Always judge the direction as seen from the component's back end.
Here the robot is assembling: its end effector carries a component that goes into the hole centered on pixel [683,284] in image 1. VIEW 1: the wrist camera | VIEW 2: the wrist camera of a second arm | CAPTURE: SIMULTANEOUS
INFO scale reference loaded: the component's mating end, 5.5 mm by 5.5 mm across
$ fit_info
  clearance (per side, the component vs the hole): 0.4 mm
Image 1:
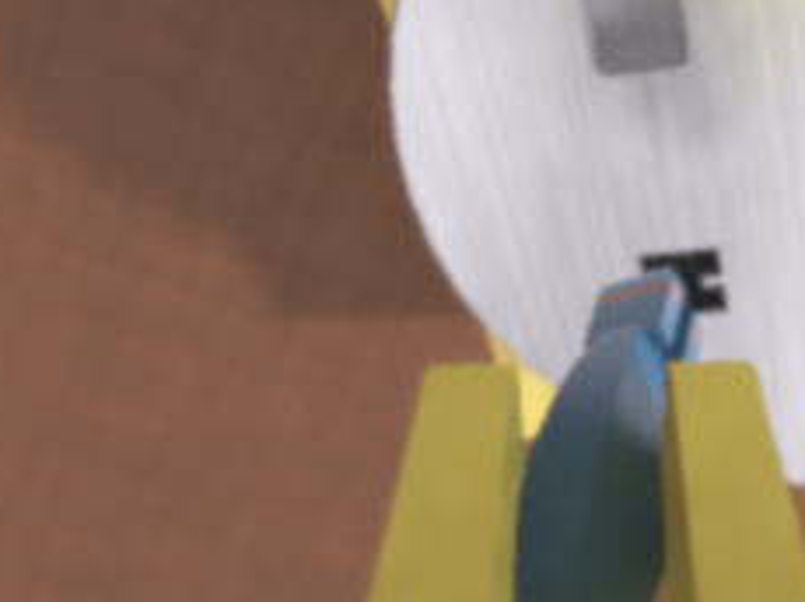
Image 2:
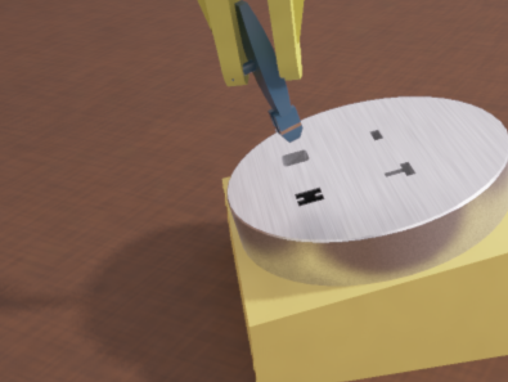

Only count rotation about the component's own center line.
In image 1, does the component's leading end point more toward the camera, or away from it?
Away
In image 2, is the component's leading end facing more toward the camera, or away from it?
Away
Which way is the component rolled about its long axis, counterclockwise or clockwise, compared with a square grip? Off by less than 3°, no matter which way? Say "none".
Counterclockwise
